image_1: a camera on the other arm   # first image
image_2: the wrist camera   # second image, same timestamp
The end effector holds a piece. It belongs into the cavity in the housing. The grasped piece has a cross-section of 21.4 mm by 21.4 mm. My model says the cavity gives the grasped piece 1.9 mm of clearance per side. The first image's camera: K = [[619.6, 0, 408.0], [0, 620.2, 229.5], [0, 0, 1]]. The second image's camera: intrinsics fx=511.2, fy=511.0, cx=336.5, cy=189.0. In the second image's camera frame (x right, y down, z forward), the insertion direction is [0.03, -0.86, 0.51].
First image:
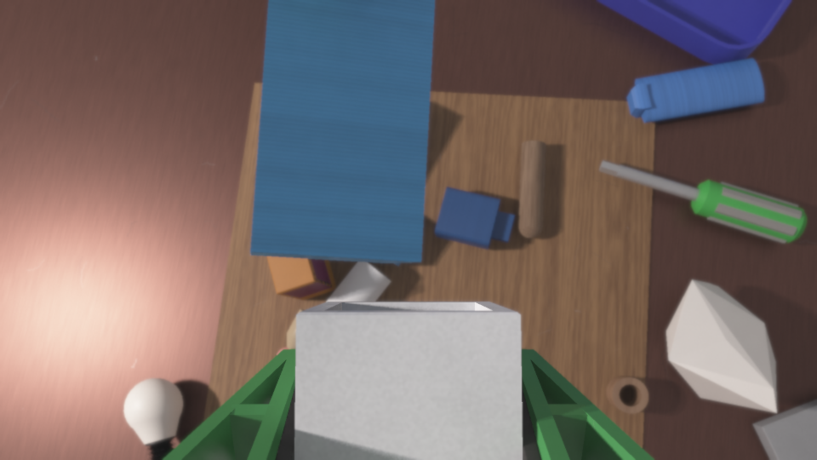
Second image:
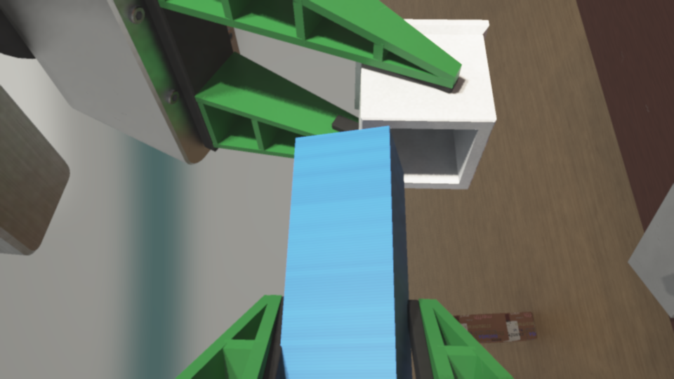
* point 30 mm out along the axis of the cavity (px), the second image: (426, 263)
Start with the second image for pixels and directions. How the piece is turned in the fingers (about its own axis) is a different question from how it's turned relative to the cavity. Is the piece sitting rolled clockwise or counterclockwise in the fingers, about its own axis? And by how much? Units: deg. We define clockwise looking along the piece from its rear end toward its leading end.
counterclockwise, 14°
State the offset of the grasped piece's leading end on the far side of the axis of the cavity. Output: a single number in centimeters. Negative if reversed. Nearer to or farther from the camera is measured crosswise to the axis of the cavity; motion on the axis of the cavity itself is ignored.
-1.3
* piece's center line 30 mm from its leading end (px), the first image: (341, 51)
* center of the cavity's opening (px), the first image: (408, 305)
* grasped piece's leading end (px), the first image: (328, 258)
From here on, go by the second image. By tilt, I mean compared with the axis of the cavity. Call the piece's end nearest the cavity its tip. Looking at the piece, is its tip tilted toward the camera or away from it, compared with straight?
toward
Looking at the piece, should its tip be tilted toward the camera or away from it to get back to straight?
away
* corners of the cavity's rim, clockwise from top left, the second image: (374, 128), (478, 129), (458, 183), (370, 181)
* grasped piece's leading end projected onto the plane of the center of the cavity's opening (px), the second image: (353, 130)
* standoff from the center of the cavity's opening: 0.8 cm
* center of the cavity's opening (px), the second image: (420, 157)
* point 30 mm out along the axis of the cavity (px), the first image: (408, 130)
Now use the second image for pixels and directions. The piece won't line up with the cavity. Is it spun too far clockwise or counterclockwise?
It's spun 14° too far counterclockwise.
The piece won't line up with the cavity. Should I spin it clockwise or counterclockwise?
Spin it 14° clockwise.
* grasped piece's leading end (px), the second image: (352, 156)
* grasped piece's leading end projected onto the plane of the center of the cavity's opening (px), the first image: (327, 313)
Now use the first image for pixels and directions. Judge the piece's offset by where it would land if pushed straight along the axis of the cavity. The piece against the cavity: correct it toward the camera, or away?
away
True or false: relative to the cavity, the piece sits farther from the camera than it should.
False
